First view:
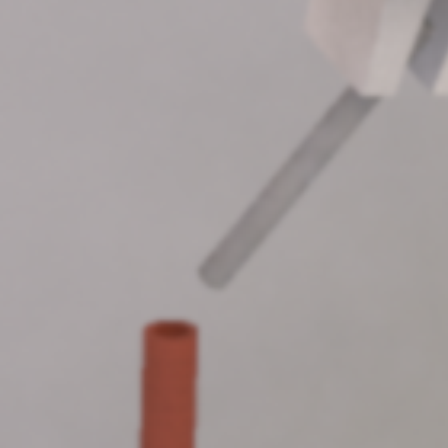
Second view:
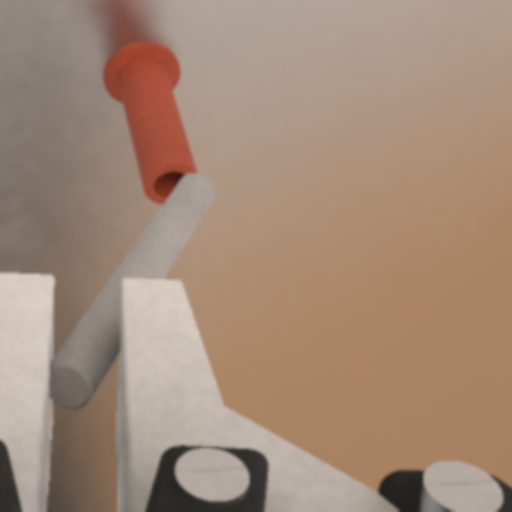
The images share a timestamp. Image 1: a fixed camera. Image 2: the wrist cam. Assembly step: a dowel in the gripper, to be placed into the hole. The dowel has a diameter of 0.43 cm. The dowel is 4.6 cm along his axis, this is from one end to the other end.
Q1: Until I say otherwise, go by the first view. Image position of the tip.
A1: x=209, y=280

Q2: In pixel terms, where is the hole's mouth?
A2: x=170, y=330

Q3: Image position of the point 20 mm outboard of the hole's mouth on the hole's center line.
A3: x=174, y=189

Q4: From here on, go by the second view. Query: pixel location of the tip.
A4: x=196, y=189

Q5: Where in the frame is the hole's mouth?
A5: x=171, y=184

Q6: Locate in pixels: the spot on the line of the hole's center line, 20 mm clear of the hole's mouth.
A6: x=204, y=307

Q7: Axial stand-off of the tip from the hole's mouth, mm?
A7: 10.7 mm

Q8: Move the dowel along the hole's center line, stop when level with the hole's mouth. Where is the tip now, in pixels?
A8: x=178, y=128

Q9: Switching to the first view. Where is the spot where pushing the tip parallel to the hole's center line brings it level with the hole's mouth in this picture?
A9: x=207, y=356

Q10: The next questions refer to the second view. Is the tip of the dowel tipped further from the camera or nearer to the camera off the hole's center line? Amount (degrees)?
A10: Further, 30°

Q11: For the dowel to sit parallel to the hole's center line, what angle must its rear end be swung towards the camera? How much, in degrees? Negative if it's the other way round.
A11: -30

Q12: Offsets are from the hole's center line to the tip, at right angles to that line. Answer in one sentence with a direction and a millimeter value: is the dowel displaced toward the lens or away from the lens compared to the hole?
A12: It is displaced 9.4 mm toward the lens.

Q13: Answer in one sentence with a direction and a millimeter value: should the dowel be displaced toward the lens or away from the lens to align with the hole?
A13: It should be displaced 9.4 mm away from the lens.

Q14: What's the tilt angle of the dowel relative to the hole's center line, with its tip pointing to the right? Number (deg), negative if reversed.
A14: 19

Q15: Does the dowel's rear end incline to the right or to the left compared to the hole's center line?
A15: Left

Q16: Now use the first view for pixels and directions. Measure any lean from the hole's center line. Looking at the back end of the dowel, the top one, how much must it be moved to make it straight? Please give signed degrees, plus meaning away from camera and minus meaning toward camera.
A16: +6°

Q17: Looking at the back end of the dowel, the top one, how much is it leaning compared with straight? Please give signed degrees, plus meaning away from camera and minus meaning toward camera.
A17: -6°

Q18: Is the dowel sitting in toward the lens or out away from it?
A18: in

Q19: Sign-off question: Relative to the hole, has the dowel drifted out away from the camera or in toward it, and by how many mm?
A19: In toward the camera, 8.5 mm
